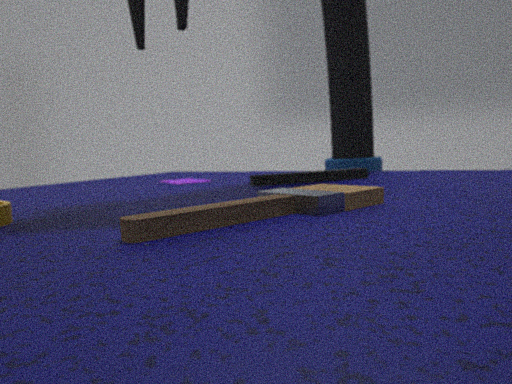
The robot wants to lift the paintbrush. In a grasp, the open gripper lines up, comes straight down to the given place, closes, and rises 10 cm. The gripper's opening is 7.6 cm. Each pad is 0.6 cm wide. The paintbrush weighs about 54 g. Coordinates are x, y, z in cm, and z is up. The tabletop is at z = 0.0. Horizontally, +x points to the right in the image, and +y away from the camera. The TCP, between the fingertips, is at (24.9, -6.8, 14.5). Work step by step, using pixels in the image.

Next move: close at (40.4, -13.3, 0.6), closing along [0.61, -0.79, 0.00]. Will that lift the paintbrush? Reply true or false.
Open fingertips: (316, 191) and (392, 196)
Their height above the table: 0.6 cm
Way in: clear.
The fingers overlap it by 0.6 cm from their tips.
Width at the pads: 6.0 cm
Once gripped, the pads press on it head-on.
Weight: about 54 g
Center of mass: (287, 203), 6.7 cm horizontally from the middle of where it's gripped
The pads can hold that.
Answer: true
